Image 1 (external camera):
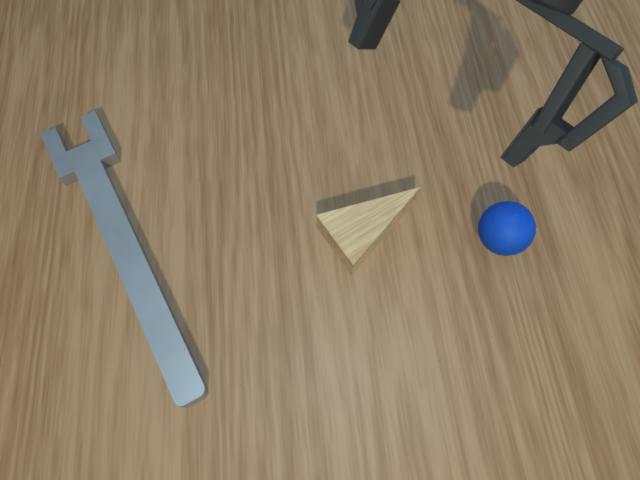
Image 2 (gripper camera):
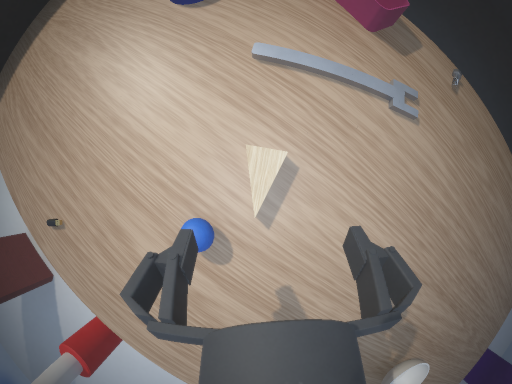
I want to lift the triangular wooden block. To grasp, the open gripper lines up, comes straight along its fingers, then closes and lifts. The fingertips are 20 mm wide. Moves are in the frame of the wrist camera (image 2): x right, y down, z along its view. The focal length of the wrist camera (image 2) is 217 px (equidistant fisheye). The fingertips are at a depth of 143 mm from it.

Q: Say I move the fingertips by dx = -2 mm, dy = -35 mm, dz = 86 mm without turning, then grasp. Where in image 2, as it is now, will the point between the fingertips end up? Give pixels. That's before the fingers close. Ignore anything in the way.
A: (264, 189)

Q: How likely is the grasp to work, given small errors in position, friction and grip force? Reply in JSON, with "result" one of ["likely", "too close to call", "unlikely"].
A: {"result": "likely"}

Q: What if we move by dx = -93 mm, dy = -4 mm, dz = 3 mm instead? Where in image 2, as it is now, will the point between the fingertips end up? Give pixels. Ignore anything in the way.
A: (146, 229)

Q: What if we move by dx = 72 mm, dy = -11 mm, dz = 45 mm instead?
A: (345, 214)

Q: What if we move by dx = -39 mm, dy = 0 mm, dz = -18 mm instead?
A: (210, 245)

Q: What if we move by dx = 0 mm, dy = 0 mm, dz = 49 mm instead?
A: (268, 228)

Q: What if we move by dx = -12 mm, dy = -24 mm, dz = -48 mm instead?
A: (254, 211)

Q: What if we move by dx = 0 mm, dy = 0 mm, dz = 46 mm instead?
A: (268, 228)

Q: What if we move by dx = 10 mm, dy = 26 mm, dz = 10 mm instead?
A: (283, 270)

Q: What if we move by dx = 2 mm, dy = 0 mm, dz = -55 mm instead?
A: (286, 267)
